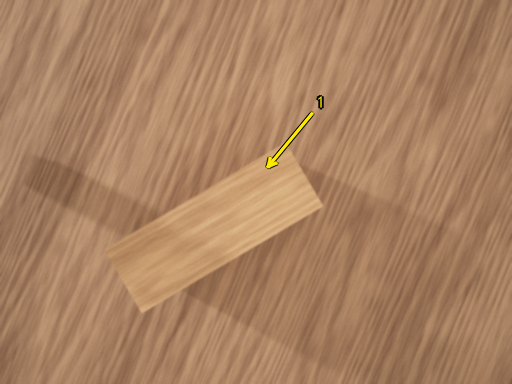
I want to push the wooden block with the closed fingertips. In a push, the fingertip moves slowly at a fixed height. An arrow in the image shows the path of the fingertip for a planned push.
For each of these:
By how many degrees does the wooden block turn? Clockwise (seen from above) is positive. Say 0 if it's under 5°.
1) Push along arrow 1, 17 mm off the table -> 0
